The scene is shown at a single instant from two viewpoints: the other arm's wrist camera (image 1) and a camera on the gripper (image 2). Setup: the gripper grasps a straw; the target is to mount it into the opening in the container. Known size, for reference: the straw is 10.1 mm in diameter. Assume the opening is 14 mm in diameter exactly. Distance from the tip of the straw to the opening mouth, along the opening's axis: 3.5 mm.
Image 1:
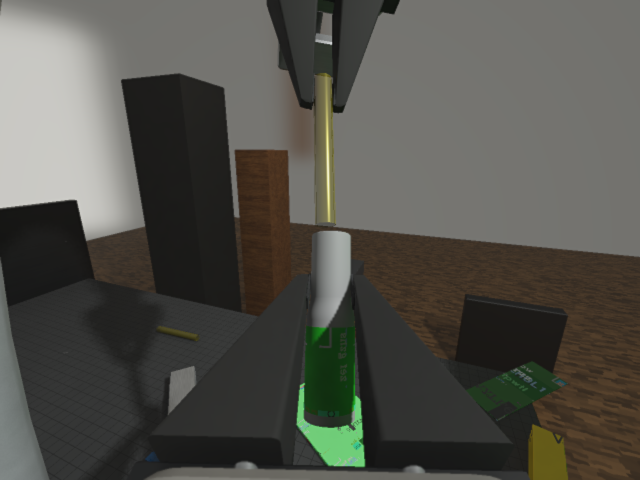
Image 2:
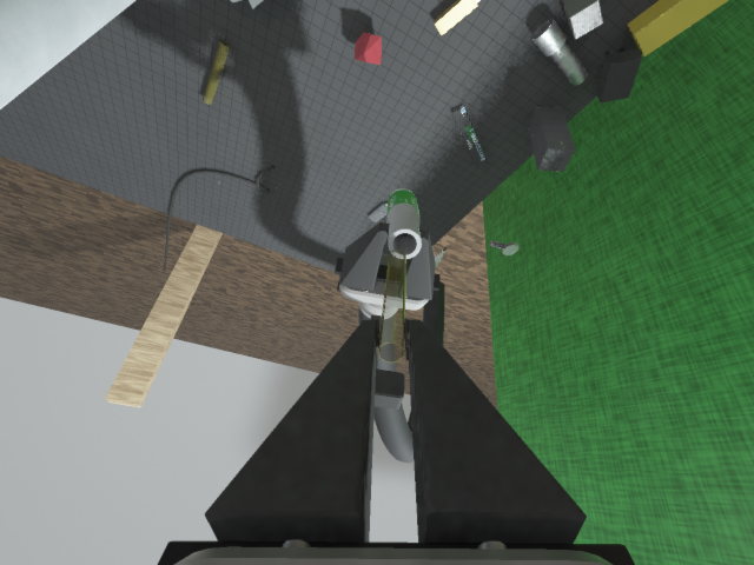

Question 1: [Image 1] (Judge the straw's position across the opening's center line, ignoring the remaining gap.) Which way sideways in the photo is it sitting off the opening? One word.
left
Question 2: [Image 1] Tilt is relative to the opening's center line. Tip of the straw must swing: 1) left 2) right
1
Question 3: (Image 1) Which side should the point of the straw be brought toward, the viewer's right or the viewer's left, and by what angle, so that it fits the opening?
The viewer's left, 2°
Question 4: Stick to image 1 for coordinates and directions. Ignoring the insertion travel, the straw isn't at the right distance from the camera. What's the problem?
It's too close to the camera.
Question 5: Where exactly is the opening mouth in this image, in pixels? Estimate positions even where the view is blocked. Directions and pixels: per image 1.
(331, 235)
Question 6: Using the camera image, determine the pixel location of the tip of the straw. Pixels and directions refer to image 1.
(325, 224)
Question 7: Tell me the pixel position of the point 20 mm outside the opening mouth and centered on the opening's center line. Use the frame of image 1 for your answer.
(331, 197)
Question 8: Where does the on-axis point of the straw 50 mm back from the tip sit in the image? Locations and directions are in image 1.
(323, 132)
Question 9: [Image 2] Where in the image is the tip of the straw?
(397, 257)
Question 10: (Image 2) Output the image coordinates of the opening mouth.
(404, 244)
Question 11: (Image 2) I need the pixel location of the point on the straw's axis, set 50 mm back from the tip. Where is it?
(394, 305)
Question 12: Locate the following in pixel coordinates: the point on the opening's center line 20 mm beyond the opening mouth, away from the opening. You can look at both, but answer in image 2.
(405, 259)
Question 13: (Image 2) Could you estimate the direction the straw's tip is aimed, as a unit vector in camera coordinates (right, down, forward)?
[0.06, -0.49, 0.87]
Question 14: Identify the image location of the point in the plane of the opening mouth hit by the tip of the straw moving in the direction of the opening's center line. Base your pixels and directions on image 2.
(397, 254)
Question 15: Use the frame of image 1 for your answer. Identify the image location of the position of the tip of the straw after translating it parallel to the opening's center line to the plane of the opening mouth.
(325, 231)
